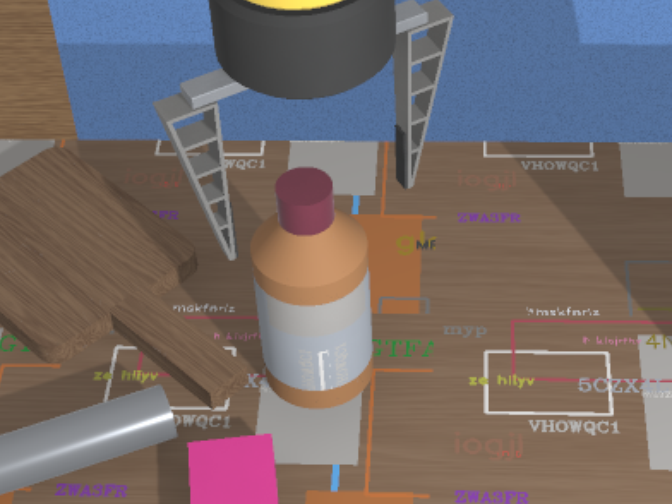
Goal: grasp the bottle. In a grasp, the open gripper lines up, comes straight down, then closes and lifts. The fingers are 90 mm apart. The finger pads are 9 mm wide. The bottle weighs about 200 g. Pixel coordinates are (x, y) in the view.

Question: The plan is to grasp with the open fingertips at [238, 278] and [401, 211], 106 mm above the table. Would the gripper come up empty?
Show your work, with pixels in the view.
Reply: Way in: clear.
The fingers overlap it by 26 mm from their tips.
They meet a corner or a slope.
That's too steep for friction to hold.
Answer: Yes.
